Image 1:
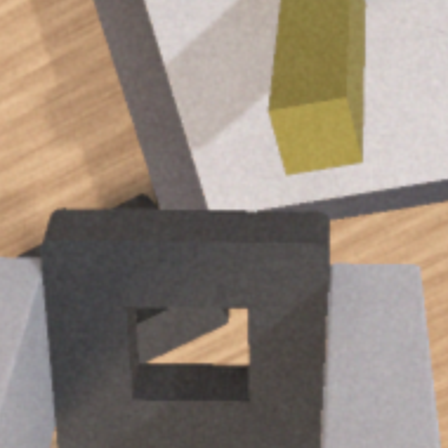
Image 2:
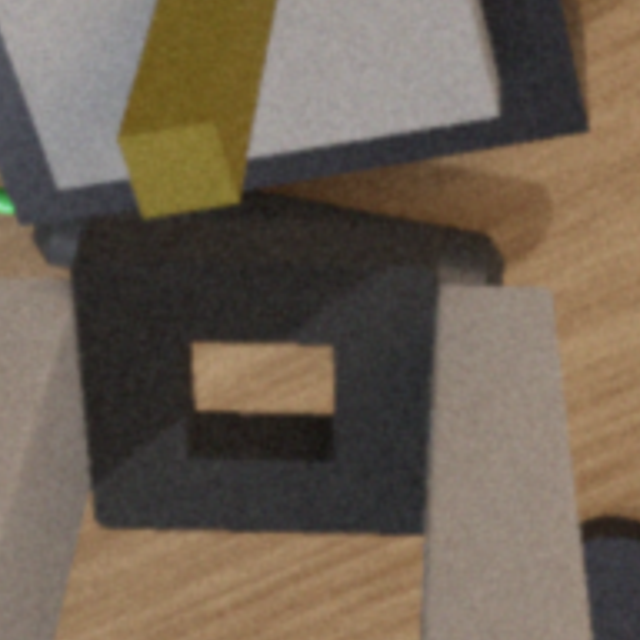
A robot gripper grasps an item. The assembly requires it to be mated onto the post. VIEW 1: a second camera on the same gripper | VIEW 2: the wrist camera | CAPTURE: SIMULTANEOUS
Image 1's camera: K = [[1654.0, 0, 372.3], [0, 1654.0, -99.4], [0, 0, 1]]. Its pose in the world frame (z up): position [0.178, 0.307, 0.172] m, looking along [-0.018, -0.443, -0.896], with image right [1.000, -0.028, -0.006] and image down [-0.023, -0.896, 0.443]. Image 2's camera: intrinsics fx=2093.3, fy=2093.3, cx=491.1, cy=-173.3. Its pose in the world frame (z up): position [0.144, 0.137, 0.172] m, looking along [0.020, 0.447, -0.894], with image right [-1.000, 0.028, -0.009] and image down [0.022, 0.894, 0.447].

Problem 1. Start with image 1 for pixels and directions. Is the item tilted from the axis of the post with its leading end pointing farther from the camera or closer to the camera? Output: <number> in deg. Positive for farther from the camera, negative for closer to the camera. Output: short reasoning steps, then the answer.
If it were straight, the item would be seen about 41° from end-on
It's seen about 40° from end-on
Its back end leans 41 - 40 = 1° closer to the camera, so its leading end points farther from the camera
Answer: 1
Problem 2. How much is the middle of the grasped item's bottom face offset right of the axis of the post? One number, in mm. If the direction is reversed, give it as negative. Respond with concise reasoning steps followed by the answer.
Leading end at (194, 318), post at (315, 137)
Gap along the axis ≈ 21.6 mm
Pushed straight on, it lands at (219, 155)
Its miss has a component of 93.8 px left
Scale that way ≈ 11.34 px/mm
Offset = 93.8 / 11.34 = 8.3 mm
Answer: -8.3
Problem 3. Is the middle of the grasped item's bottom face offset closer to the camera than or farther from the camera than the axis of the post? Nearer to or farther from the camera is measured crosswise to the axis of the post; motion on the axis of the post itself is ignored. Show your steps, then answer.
Image 1: leading end at (194, 318), post at (315, 137)
Image 2: leading end at (266, 355), post at (178, 170)
Let g be the gap along the axis, d the offset away from image 1's camera, and s the offset to the right in image 1
s ≈ -8.3 mm
In image 1 it looks 14.3 mm out along the axis: 0.57 g + 0.82 d + 0.04 s = 14.3
In image 2 it looks 9.7 mm out along the axis: 0.6 g - 0.79 d + 0.11 s = 9.7
Solving: g = 21.5 mm, d = 2.9 mm
Answer: farther
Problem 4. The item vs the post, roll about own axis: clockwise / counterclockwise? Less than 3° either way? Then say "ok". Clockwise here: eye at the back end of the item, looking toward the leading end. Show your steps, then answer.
Across its leading end, its midline runs from (58, 316) to (329, 320)
Matched to the post, that would run from (63, 339) to (326, 296)
So it's rolled about 13° clockwise
Answer: clockwise
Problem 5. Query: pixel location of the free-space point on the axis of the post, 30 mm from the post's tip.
(300, 376)
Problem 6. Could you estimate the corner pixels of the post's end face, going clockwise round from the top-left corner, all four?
(267, 111), (346, 97), (362, 163), (285, 175)
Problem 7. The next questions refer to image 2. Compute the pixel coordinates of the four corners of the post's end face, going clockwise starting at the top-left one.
(116, 138), (213, 121), (239, 202), (143, 218)
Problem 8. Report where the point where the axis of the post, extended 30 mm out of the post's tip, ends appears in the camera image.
(103, 480)
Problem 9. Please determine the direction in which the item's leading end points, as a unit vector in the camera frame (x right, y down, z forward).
[0.01, -0.46, 0.89]
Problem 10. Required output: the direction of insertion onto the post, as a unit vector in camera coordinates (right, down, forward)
[0.01, -0.45, 0.89]
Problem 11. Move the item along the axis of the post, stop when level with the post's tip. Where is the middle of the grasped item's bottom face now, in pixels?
(298, 148)
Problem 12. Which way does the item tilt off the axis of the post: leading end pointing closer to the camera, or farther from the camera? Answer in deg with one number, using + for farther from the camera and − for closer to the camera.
-1
